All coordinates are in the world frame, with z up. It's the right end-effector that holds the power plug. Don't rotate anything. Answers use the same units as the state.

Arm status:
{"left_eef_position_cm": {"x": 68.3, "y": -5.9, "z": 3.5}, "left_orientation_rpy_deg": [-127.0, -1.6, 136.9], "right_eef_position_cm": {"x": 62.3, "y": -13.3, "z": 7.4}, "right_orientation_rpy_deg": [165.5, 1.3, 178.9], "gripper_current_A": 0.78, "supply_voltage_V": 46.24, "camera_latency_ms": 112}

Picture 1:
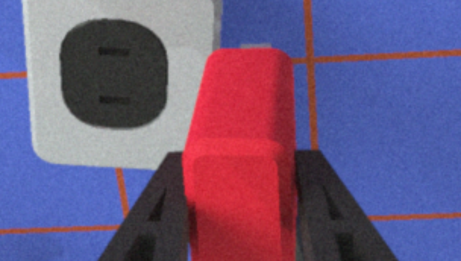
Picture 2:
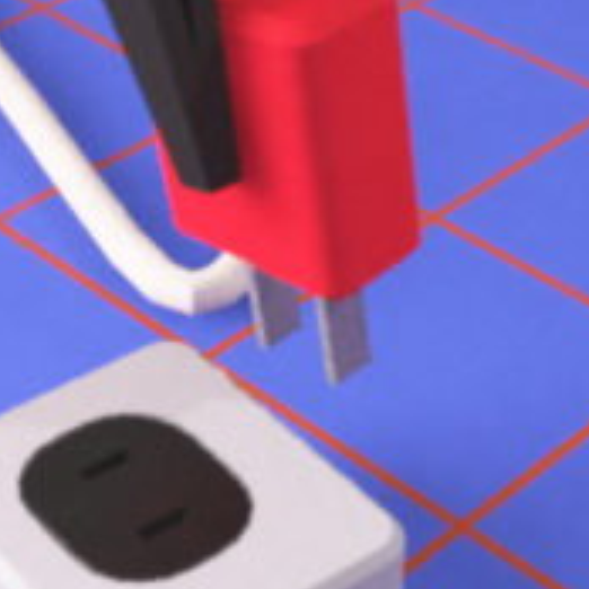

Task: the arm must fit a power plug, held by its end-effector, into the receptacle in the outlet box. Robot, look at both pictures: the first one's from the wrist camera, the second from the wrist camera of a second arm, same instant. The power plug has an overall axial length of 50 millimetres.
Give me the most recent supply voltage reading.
46.24 V
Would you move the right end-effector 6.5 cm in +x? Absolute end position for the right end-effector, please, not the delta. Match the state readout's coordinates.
{"x": 68.8, "y": -13.3, "z": 7.4}
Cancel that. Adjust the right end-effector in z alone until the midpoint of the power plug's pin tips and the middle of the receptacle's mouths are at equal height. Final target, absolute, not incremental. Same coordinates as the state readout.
{"x": 62.3, "y": -13.3, "z": 7.2}
